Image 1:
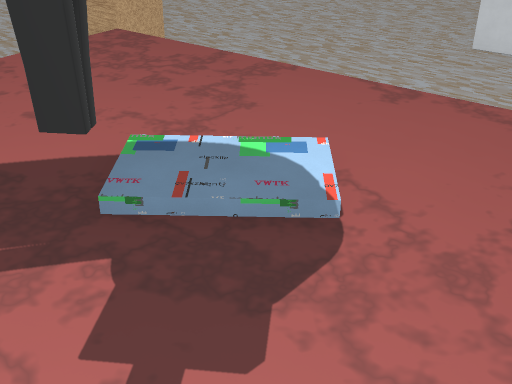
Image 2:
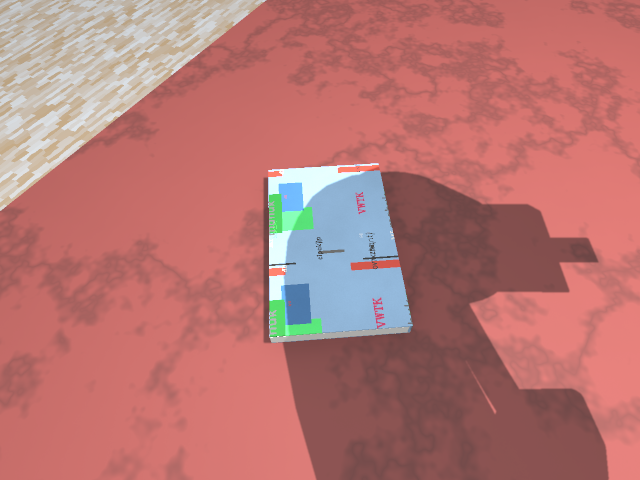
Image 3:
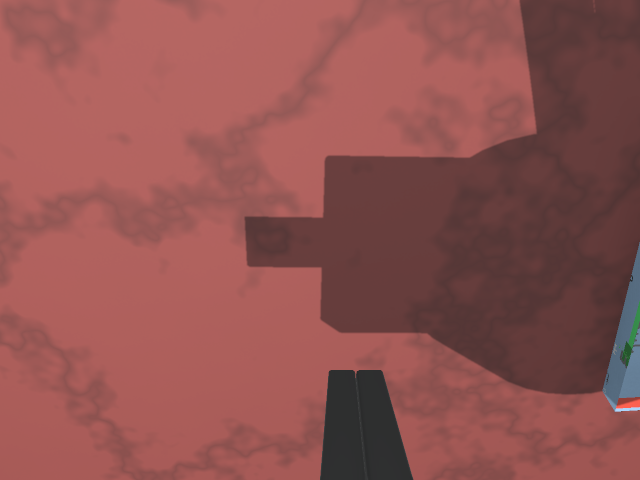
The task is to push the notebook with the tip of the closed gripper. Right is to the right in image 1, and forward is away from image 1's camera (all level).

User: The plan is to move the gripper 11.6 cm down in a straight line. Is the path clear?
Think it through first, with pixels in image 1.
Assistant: Path of the gripper's tip: (68, 127) to (108, 380)
Height above the table: 10.2 cm to -1.4 cm
After 10.3 cm, a finger hits the table at (87, 354).
Answer: No.
